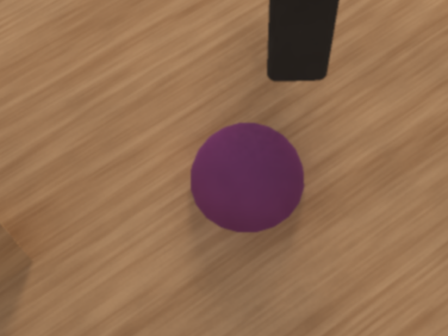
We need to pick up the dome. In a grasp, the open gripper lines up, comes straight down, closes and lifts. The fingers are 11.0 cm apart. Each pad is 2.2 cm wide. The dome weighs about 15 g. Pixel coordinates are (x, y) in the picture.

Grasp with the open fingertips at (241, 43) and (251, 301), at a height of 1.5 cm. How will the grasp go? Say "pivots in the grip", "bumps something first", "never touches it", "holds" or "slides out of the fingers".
slides out of the fingers
